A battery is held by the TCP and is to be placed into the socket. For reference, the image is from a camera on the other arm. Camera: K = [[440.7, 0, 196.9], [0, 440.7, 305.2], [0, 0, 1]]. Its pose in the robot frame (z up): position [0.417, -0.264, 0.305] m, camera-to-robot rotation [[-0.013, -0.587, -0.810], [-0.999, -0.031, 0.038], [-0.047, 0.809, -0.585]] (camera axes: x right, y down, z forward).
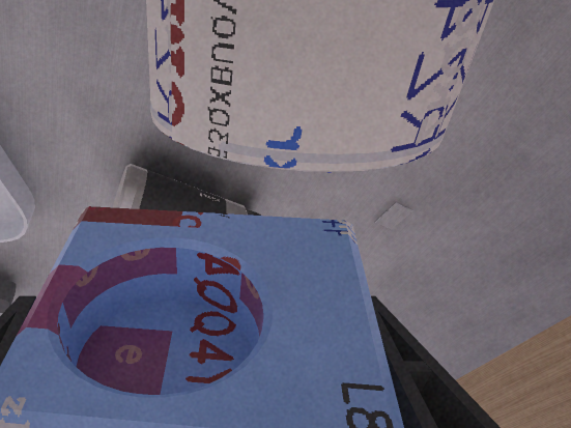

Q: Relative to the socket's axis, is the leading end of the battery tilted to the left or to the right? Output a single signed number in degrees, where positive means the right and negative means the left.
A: -1
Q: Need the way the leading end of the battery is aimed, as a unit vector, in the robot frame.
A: [-0.97, 0.02, 0.25]
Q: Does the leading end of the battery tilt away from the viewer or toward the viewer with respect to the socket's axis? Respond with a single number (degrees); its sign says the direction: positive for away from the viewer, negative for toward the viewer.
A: -5
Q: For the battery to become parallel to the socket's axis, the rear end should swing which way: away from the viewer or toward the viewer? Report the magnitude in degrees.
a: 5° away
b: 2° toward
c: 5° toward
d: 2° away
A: c
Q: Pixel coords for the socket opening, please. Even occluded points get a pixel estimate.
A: (160, 303)
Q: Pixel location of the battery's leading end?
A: (291, 117)
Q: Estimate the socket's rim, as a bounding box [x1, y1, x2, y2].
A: [55, 241, 263, 389]
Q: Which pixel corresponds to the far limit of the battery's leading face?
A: (277, 83)
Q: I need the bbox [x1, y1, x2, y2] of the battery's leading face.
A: [151, 83, 440, 174]
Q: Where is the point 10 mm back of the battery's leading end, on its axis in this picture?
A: (306, 17)
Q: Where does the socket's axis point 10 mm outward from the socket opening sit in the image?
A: (156, 256)
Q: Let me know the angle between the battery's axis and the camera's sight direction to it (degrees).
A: 74°
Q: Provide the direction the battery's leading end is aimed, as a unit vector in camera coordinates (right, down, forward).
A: [-0.02, 0.77, 0.64]
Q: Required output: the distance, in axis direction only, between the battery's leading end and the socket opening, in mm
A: 31.0 mm
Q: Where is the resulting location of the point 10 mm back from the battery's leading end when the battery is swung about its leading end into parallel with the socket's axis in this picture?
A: (305, 19)
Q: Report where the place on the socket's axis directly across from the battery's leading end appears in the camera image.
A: (144, 117)
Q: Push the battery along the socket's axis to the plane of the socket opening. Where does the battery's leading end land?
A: (264, 304)
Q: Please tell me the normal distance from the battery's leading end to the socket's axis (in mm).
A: 17.4 mm
